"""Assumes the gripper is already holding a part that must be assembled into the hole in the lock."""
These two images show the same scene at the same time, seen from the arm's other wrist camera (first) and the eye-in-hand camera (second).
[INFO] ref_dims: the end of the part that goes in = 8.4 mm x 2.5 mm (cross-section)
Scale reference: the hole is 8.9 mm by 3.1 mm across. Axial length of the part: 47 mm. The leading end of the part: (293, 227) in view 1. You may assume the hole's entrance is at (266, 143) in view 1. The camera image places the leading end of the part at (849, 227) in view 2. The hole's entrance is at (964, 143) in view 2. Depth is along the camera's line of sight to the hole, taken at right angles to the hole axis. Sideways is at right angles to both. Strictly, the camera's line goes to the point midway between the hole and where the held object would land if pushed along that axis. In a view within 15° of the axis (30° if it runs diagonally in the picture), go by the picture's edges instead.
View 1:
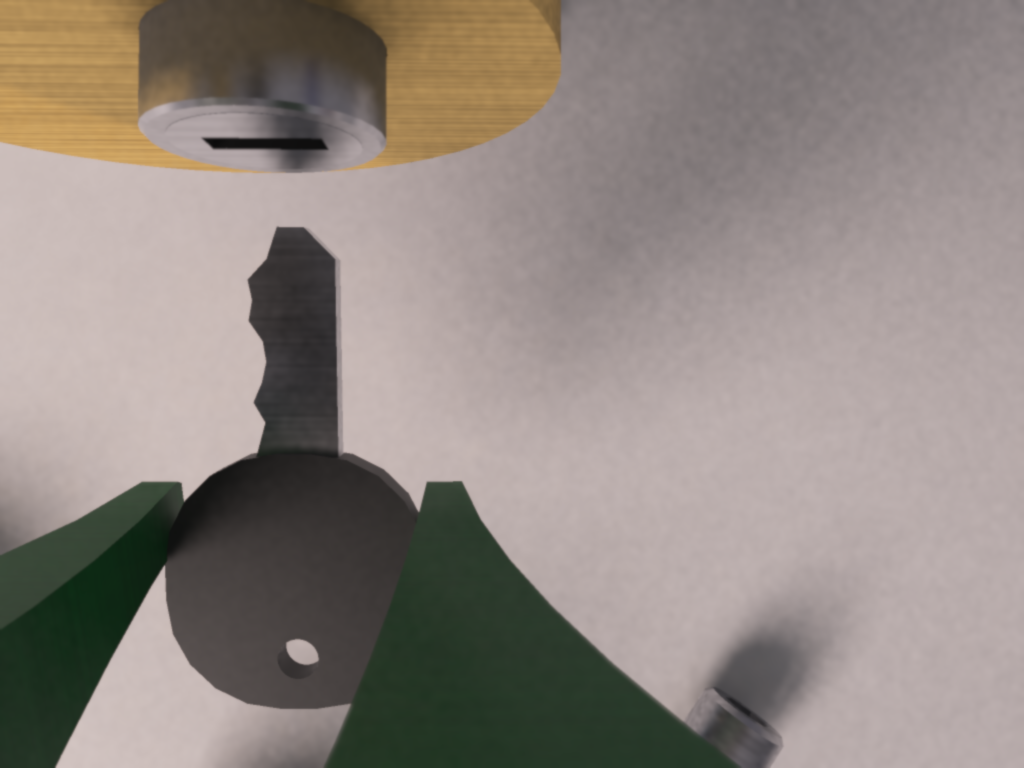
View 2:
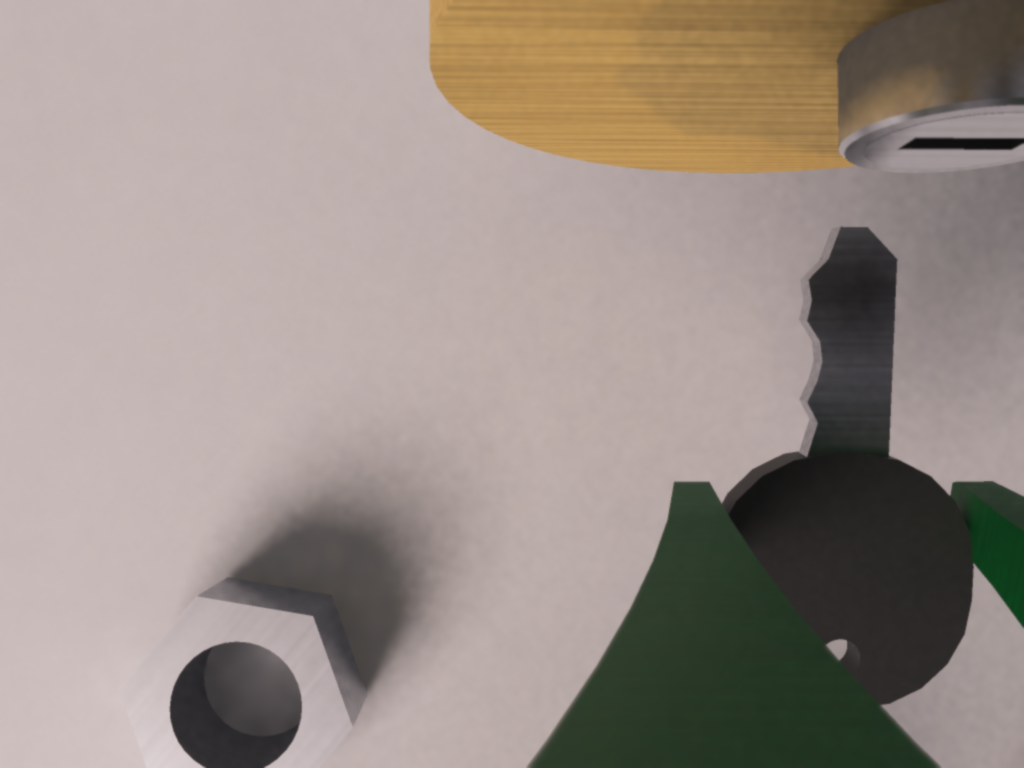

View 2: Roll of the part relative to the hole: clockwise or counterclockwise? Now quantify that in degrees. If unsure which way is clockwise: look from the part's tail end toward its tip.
1° counterclockwise

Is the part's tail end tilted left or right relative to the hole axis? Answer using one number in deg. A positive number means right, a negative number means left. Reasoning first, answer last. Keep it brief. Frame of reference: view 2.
Tip at (849, 227)
30 mm back along its center line: (837, 535)
If it were straight, that would be at (853, 544)
The difference has a component of 17.8 px left
At about 11.02 px/mm, that's 17.8 / 11.02 = 1.6 mm
Its tail end leans asin(1.6 / 30) = 3° that way, so its tip points right
So: -3

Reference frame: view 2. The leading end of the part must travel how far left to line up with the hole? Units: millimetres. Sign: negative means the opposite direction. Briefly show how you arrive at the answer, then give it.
Tip at (849, 227), hole at (964, 143)
Gap along the axis ≈ 2.8 mm
Pushed straight in, it lands at (848, 198)
Its miss has a component of 115.3 px left
Scale that way ≈ 12.7 px/mm
Offset = 115.3 / 12.7 = 9.1 mm
So: -9.1

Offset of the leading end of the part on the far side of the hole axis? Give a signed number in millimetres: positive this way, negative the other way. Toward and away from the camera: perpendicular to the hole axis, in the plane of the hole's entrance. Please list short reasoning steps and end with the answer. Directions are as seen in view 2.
View 2: tip at (849, 227), hole at (964, 143)
View 1: tip at (293, 227), hole at (266, 143)
Let g be the gap along the axis, d the offset away from view 2's camera, and s the offset to the right in view 2
s ≈ -9.1 mm
In view 2 it looks 6.6 mm out along the axis: 0.97 g + 0.26 d + 0.02 s = 6.6
In view 1 it looks 2.5 mm across the axis (right is positive): 0.62 d + 0.78 s = 2.5
Solving: g = 2.8 mm, d = 15.5 mm
So: 15.5

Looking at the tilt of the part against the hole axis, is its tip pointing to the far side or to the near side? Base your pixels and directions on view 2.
near side

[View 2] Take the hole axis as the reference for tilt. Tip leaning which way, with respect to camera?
Toward the camera.
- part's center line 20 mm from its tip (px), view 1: (297, 435)
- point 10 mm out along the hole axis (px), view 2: (966, 274)
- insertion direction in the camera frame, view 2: [0.00, -1.00, 0.03]
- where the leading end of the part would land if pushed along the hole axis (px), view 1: (293, 198)
